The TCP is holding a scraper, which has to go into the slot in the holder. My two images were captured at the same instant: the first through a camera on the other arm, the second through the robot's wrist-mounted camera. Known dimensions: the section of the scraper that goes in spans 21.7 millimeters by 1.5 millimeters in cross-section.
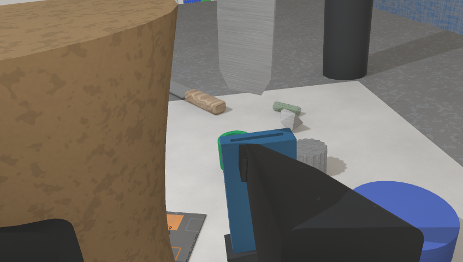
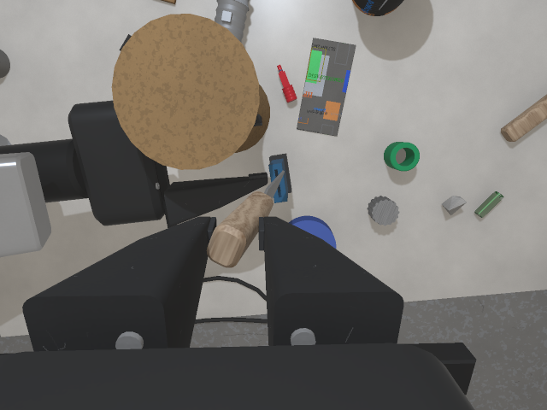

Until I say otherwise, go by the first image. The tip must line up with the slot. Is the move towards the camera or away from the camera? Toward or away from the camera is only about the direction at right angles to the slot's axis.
towards

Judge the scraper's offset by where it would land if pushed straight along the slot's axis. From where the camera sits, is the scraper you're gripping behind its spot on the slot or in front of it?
Behind

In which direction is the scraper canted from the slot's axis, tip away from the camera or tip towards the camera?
away

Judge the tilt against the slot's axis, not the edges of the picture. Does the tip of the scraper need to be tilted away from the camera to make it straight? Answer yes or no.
no

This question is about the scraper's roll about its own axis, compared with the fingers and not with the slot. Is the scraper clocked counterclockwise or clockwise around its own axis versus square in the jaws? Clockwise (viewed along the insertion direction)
clockwise

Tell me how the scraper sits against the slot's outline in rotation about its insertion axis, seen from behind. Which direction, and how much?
Clockwise, 33 degrees

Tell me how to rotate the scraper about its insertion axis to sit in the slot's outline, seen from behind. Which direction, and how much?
Counterclockwise, 33 degrees

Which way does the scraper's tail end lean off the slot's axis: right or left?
right

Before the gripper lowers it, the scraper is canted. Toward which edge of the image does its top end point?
Right

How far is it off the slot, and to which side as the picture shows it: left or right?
3.7 mm to the left

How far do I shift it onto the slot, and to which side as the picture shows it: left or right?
3.7 mm to the right
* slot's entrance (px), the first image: [257, 137]
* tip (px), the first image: [245, 91]
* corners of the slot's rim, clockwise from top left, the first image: [230, 139], [282, 132], [284, 135], [230, 142]
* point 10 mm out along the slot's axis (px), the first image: [255, 115]
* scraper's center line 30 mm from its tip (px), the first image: [245, 16]
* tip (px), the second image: [279, 182]
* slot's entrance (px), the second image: [278, 183]
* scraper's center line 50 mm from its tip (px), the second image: [265, 199]
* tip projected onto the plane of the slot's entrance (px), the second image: [280, 178]
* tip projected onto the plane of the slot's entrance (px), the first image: [248, 135]
